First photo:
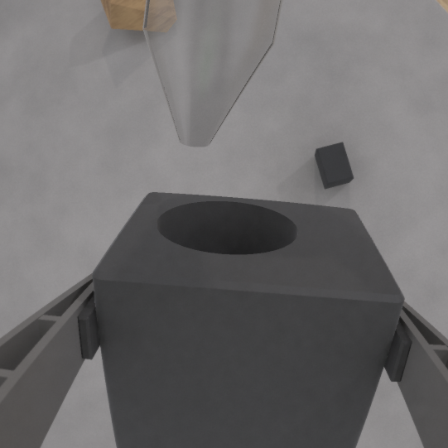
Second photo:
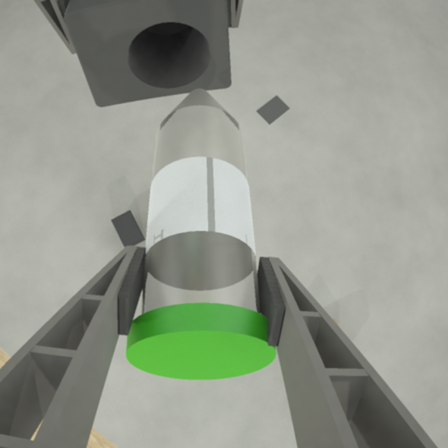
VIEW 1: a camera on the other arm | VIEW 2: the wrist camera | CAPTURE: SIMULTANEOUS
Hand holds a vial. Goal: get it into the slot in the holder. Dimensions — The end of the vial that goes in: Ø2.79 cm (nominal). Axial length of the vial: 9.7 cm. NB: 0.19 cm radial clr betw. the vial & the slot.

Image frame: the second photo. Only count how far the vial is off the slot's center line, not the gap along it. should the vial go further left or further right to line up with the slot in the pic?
further left
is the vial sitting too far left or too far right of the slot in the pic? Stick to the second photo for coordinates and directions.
too far right
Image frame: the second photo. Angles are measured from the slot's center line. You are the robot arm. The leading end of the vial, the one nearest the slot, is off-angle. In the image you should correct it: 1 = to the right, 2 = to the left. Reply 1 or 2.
2
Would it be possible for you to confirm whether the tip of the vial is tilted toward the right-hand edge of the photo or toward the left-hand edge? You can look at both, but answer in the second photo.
It is tilted toward the right-hand edge.
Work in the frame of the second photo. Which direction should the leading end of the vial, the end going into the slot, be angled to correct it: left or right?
left
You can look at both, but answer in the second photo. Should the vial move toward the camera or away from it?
toward
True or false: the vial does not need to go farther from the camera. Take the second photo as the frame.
True
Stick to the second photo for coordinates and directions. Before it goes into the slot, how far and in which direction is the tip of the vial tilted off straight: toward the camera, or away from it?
5.5° away from the camera
